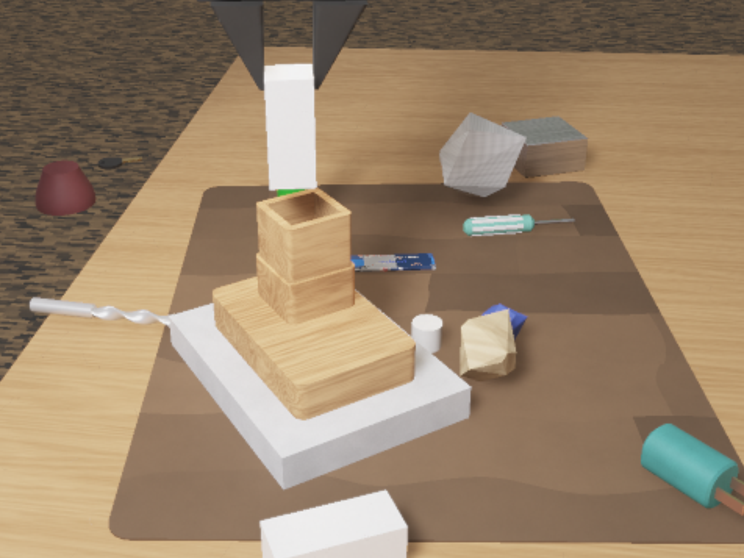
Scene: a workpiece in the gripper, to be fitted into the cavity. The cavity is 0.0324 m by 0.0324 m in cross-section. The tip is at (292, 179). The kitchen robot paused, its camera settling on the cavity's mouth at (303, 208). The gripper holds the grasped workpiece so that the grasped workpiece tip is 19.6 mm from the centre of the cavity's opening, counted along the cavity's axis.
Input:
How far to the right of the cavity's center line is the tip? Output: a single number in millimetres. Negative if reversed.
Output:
-5.5
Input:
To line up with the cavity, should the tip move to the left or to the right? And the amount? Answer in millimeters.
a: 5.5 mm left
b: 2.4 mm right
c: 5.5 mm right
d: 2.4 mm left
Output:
c
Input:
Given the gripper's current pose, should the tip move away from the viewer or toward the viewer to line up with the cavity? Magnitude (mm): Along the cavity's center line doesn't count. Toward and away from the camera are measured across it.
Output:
Away, 2.4 mm
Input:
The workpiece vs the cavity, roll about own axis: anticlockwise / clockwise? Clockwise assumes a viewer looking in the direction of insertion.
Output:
Clockwise
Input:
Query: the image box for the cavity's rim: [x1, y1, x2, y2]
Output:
[265, 191, 341, 225]
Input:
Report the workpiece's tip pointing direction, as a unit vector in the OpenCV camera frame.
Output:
[0.03, 0.88, 0.47]
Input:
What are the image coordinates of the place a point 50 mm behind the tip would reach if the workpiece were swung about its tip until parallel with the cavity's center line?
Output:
(289, 96)
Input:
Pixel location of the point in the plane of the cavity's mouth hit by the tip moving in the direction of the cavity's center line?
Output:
(293, 210)
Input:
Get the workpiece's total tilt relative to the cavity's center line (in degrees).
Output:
0 deg
